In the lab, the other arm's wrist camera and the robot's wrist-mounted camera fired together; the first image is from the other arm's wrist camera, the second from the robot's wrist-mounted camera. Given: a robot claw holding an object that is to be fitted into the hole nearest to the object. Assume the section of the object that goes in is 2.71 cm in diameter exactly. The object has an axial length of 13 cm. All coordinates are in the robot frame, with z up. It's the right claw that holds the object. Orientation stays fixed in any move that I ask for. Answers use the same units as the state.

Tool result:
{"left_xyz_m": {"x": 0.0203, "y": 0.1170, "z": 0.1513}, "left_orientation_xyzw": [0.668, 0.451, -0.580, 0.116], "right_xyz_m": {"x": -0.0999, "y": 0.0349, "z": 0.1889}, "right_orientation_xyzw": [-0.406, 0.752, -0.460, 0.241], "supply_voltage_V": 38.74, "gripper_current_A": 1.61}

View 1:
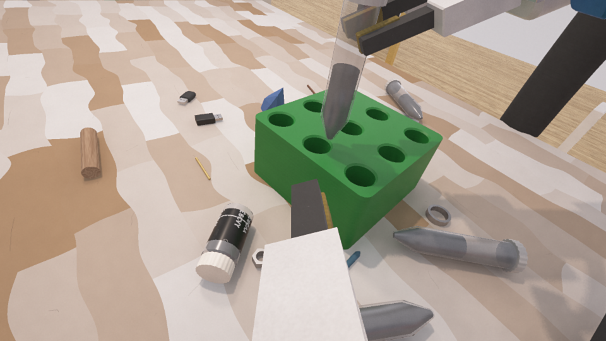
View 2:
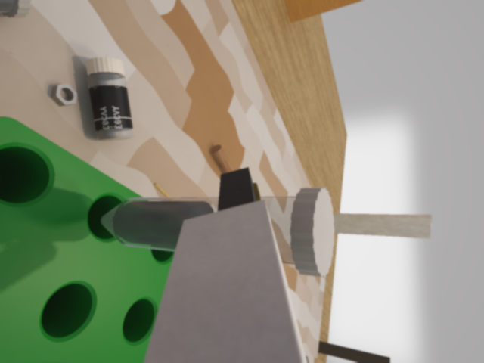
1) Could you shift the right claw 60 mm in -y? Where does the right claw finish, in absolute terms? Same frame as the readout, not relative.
{"x": -0.0999, "y": -0.0251, "z": 0.1889}
